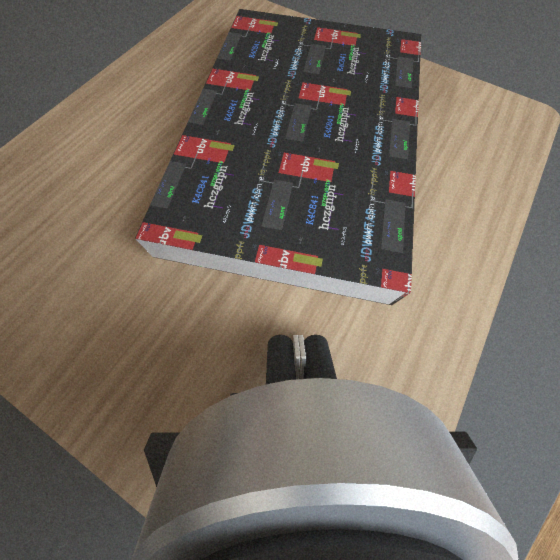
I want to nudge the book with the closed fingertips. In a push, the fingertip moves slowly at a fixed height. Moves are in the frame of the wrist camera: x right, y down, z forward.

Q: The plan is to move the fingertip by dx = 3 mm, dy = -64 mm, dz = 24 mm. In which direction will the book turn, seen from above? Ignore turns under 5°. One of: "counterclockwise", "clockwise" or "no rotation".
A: no rotation

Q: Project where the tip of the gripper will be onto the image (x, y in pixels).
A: [299, 227]

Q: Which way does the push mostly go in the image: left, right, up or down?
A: up
